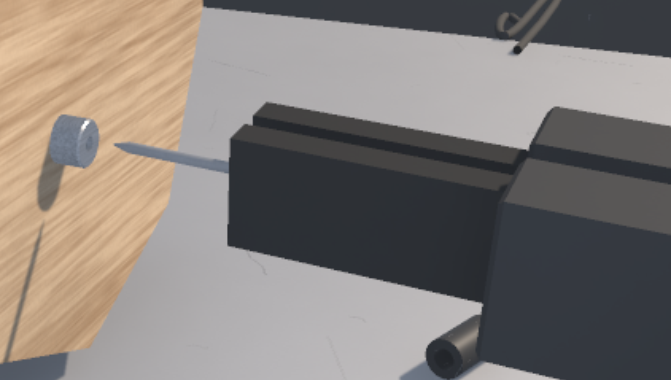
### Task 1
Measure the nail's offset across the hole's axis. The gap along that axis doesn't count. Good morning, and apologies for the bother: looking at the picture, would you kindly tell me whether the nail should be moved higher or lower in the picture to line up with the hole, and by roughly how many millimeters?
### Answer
Lower, by 0.7 mm
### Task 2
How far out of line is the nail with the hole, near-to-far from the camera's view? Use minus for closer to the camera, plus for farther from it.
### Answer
+2.0 mm
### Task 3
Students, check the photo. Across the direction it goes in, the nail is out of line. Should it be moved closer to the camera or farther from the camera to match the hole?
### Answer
Closer
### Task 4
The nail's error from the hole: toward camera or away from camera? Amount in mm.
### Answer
Away from camera, 2.0 mm.
